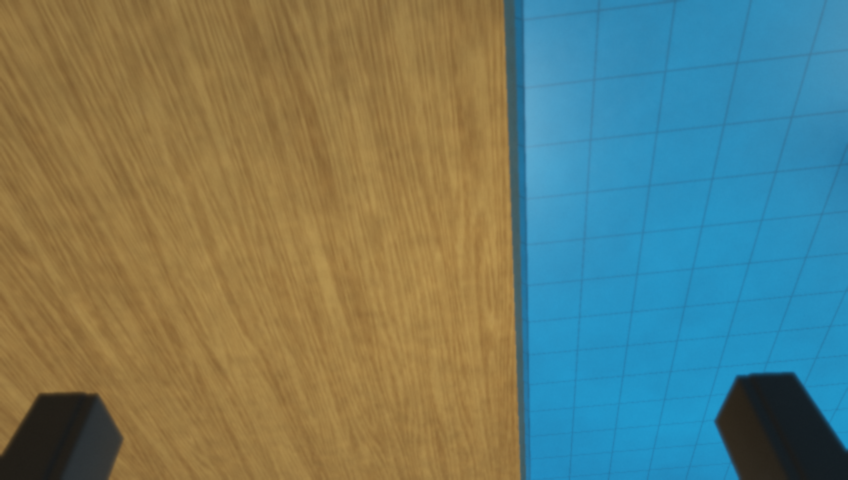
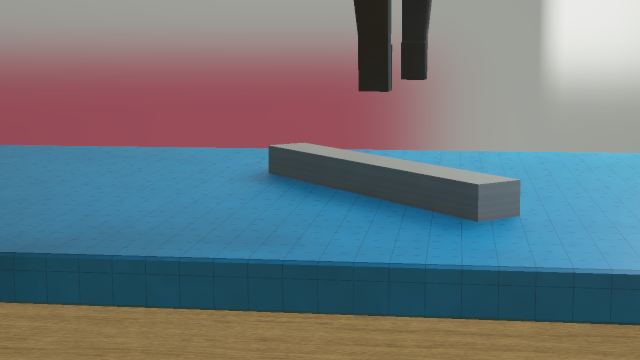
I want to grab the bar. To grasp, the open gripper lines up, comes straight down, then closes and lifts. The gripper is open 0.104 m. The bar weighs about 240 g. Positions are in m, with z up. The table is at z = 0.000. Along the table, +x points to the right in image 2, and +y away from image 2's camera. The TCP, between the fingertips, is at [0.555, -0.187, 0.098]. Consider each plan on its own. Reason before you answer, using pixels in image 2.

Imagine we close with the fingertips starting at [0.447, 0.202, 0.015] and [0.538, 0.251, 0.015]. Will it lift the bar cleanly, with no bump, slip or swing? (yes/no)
Open fingertips: [241, 155] and [342, 148]
Their height above the table: 0.015 m
Way in: clear.
Between the pads: nothing. They close 0.008 m to the side of it.
Answer: no

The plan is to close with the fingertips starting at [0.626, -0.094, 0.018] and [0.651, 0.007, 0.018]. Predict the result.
Open fingertips: [502, 210] and [511, 185]
Their height above the table: 0.018 m
Way in: clear.
The fingers overlap it by 0.007 m from their tips.
They only catch its edge, so the first finger pushes it aside.
Answer: A finger catches its edge, and pushes it aside.
